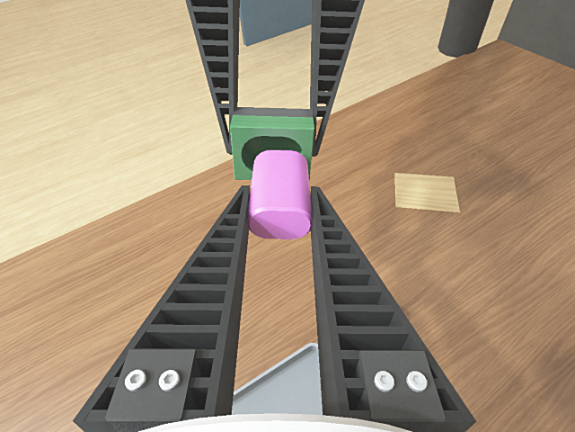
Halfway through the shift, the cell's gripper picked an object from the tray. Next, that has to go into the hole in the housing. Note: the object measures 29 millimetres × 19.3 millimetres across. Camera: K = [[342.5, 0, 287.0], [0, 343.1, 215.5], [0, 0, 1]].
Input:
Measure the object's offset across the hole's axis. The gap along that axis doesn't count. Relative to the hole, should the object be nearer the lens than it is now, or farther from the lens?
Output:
Nearer
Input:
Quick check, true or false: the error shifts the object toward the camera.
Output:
False
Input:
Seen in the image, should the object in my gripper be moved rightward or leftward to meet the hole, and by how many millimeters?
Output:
Leftward, 4.8 mm
